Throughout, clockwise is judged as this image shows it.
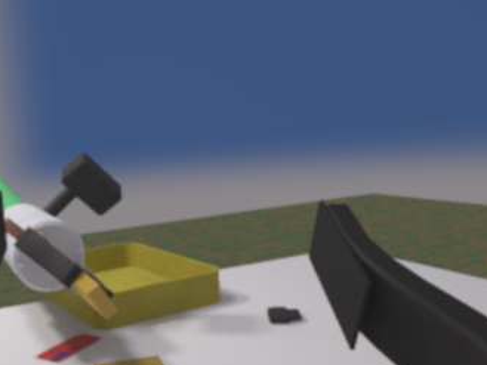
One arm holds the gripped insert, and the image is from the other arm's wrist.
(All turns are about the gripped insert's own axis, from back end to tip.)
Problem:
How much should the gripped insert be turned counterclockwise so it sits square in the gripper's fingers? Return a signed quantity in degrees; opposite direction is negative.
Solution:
15.3
